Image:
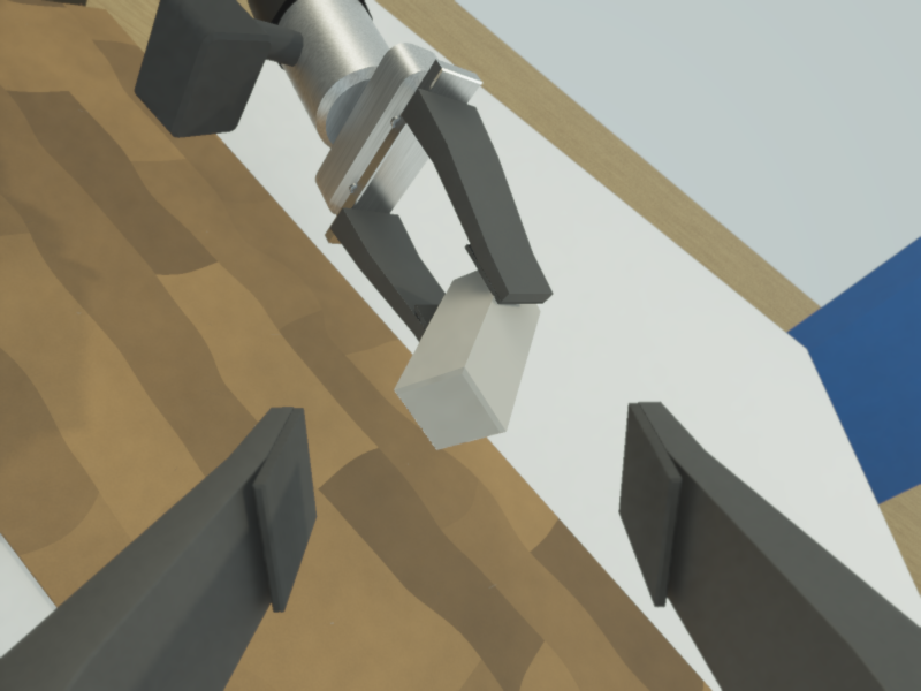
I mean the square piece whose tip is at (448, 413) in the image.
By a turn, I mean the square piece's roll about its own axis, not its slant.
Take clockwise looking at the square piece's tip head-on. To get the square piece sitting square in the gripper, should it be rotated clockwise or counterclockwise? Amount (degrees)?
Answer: counterclockwise, 24.0 degrees

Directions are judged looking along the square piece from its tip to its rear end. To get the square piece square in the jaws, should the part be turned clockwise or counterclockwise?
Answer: counterclockwise
